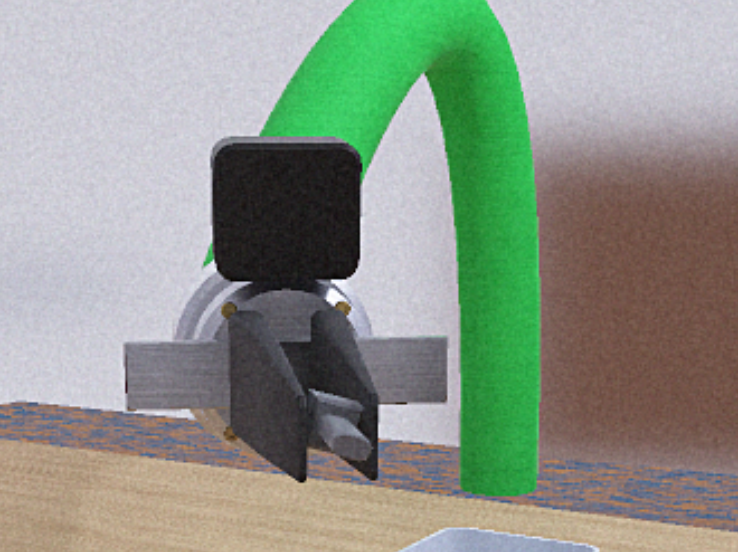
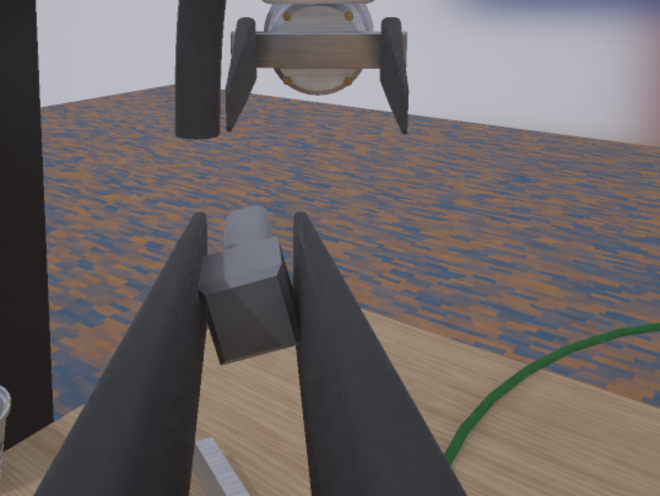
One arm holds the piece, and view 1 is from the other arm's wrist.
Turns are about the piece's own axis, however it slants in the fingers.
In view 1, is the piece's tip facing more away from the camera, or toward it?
Toward
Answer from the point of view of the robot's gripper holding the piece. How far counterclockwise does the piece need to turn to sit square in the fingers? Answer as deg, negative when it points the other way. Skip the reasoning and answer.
-16
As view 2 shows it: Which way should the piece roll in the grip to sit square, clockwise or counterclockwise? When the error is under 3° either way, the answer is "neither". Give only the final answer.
Clockwise
